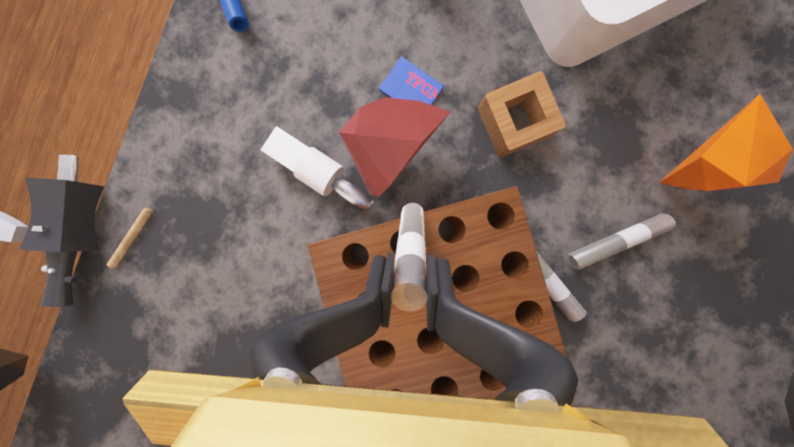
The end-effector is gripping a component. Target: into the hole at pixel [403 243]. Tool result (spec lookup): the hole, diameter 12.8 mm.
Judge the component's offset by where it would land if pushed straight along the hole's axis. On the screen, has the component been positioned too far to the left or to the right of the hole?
It has been positioned too far to the right.
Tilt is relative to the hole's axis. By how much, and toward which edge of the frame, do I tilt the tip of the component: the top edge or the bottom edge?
28° toward the bottom edge
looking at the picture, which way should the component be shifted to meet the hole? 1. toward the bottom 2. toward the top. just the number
1
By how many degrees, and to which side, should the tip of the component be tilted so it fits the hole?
4° to the left
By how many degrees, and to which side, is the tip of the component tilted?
4° to the right
